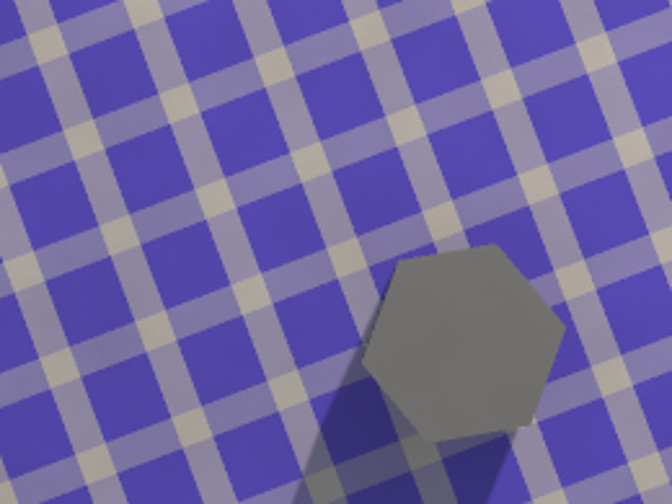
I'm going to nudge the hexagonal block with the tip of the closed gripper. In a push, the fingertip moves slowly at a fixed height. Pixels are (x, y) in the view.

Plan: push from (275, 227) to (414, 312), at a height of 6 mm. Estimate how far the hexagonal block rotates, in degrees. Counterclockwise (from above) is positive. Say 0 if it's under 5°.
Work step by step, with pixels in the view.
In the view, it goes mostly right.
The center of mass is at (462, 340).
The push's line passes through the center of mass.
Pushing right, through the center of mass, slides it with almost no turn.
Answer: 0
